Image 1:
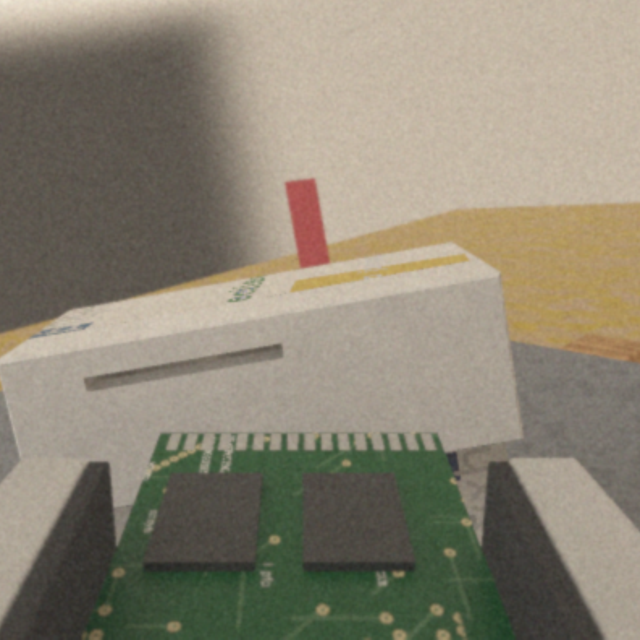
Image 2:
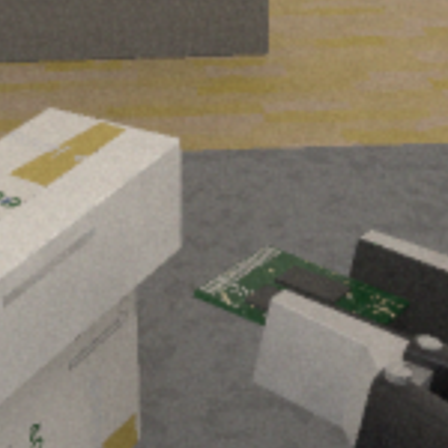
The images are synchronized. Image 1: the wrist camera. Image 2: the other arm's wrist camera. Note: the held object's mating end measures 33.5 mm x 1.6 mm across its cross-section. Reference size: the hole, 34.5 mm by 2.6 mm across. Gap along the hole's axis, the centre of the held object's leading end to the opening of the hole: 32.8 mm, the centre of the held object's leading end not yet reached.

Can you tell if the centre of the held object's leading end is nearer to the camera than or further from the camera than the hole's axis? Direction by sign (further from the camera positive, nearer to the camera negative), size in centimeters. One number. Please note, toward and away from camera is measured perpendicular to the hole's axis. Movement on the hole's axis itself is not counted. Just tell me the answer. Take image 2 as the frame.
1.72
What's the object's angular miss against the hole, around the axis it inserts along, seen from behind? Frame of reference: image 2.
10 degrees clockwise
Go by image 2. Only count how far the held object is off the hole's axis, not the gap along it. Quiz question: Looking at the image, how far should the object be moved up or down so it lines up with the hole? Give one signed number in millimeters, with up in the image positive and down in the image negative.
-10.1 mm
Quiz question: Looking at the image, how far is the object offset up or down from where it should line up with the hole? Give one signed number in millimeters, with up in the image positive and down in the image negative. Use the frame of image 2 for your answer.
+10.1 mm
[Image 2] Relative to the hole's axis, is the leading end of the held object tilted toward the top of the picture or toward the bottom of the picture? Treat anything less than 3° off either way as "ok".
Up
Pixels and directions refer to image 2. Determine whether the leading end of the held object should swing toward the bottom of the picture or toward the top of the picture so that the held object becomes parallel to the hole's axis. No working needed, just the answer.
Down
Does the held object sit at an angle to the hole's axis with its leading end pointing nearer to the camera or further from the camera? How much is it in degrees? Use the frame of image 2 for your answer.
Nearer, 3°
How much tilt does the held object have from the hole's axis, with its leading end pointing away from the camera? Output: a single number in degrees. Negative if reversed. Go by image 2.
-3
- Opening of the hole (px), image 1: [183, 367]
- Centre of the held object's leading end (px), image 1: [298, 437]
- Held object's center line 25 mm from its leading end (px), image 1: [298, 592]
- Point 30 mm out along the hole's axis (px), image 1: [141, 443]
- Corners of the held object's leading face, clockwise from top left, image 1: [160, 431], [437, 431], [436, 443], [161, 443]
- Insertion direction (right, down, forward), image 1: [0.01, -0.14, 0.99]
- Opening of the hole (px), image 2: [50, 266]
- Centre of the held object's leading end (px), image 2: [231, 269]
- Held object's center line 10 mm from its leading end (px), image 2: [272, 286]
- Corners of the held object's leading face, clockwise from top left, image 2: [193, 289], [267, 244], [265, 251], [192, 296]
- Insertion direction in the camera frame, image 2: [-0.85, -0.22, 0.49]
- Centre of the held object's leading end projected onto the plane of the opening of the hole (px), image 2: [101, 232]
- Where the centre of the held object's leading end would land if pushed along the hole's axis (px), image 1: [299, 356]
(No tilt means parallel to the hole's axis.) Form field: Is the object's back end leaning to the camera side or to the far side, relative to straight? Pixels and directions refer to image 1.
The back end leans 6° to the far side.
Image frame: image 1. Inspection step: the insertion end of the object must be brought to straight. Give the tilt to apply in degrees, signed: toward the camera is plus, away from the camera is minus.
-6°
